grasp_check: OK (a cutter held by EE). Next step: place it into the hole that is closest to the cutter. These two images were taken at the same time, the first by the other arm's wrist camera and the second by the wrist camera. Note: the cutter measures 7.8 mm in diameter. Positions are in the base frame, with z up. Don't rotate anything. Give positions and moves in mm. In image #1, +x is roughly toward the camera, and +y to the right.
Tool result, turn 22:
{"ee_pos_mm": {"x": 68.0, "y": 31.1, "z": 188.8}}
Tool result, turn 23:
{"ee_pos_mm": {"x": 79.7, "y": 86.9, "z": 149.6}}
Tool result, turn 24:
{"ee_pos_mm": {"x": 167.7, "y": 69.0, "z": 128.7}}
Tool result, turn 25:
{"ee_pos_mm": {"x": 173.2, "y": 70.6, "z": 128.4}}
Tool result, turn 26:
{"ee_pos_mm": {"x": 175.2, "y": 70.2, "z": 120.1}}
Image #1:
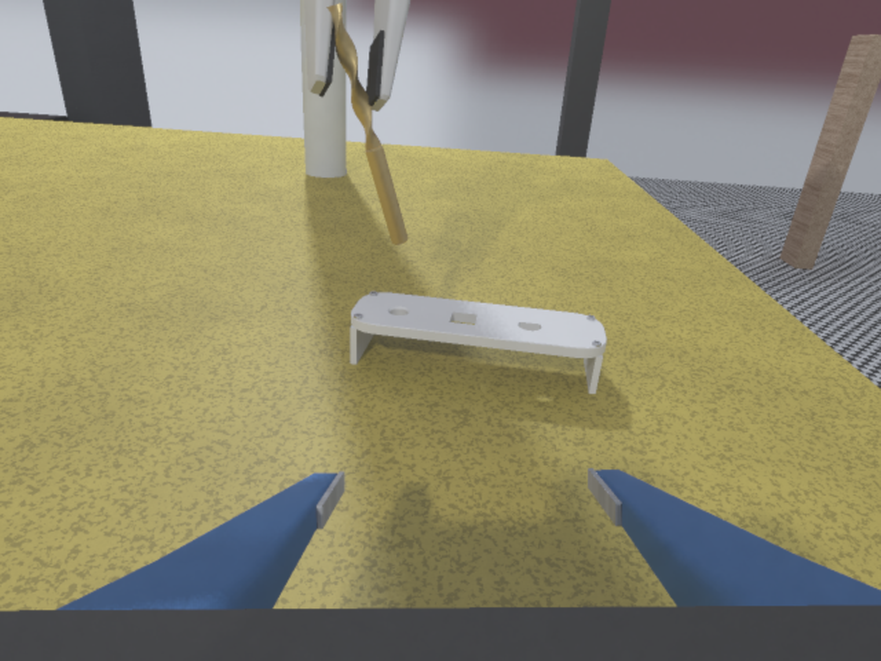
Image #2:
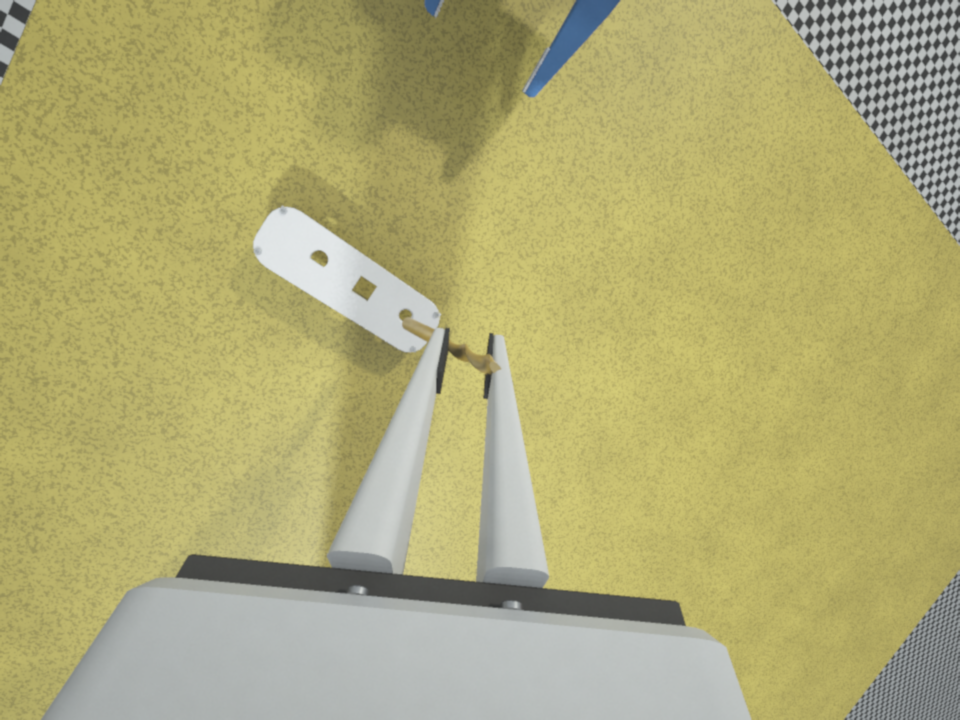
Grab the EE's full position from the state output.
{"x": 175.2, "y": 70.2, "z": 120.1}
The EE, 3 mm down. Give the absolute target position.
{"x": 175.2, "y": 70.2, "z": 117.1}
